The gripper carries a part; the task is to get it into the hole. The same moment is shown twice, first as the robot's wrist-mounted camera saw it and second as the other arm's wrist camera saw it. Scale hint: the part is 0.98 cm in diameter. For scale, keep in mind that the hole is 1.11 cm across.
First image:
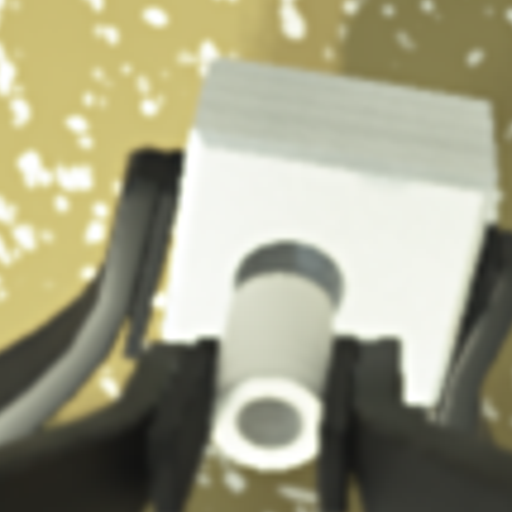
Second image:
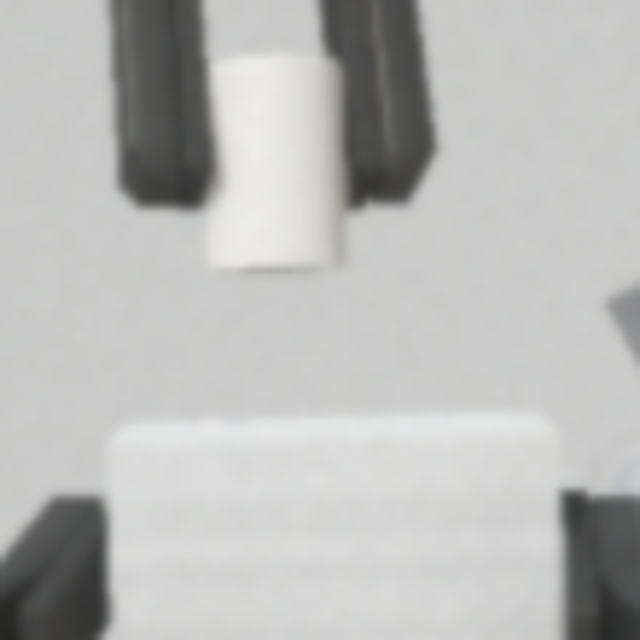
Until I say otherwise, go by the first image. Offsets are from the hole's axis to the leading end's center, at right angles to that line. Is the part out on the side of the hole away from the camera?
No
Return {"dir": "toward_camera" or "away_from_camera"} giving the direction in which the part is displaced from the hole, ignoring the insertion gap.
{"dir": "toward_camera"}
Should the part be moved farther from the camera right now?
Yes
